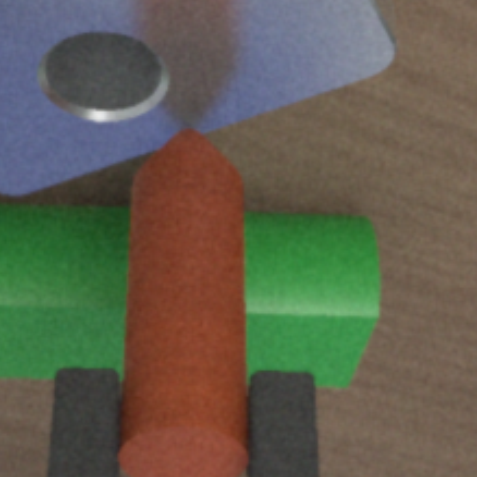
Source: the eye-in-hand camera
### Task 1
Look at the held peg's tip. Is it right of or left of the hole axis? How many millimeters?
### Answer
Right, 11.4 mm
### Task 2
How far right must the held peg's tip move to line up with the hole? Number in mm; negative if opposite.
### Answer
-11.4
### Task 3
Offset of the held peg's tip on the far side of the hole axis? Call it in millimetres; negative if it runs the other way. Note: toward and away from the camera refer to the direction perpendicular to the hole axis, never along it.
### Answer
9.9
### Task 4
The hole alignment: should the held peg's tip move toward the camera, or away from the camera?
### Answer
Toward
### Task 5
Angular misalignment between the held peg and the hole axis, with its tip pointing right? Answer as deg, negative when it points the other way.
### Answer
1
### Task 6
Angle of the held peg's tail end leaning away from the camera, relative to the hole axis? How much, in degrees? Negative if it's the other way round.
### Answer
-7
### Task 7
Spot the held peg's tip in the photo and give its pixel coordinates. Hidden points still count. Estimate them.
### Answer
(188, 140)
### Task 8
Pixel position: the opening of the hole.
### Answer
(103, 78)
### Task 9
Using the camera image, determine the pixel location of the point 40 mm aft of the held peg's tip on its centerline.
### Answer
(184, 387)
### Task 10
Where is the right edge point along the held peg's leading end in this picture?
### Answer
(205, 141)
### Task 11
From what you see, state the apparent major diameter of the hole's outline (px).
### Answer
117 px
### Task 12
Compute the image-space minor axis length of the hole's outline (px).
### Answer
79 px
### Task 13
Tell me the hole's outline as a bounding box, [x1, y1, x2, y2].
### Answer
[44, 37, 161, 116]
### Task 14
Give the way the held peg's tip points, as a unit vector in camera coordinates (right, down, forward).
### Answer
[0.03, -0.85, 0.53]
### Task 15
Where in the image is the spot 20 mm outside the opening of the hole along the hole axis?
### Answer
(98, 209)
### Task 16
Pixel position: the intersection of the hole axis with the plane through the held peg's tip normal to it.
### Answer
(102, 89)
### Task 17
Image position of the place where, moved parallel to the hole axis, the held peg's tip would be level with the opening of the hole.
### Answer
(188, 130)
